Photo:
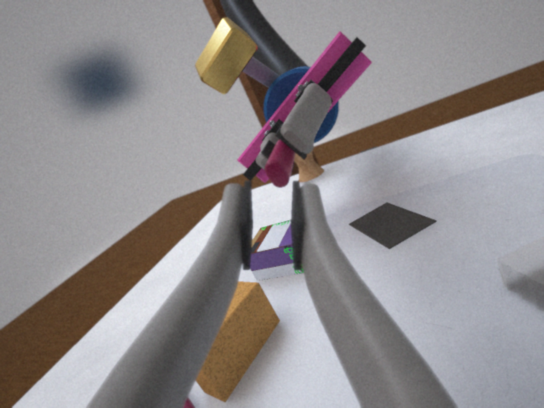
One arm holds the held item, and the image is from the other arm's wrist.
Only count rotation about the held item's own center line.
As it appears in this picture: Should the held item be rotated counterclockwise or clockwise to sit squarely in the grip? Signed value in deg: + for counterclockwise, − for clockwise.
19
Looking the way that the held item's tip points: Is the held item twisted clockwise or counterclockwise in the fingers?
counterclockwise
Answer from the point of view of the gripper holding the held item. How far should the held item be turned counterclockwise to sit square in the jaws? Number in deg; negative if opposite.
-19
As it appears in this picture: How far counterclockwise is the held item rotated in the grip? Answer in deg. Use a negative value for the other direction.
-19
